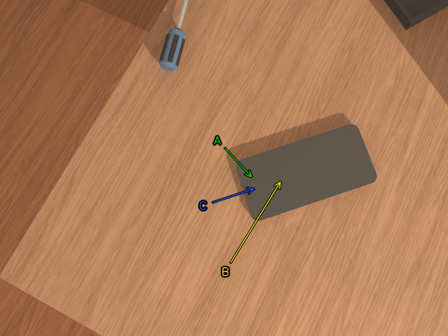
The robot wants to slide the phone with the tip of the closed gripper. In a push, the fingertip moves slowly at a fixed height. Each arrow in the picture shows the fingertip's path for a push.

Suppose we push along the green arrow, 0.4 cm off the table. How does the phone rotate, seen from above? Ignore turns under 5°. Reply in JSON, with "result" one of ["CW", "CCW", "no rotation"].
{"result": "CCW"}
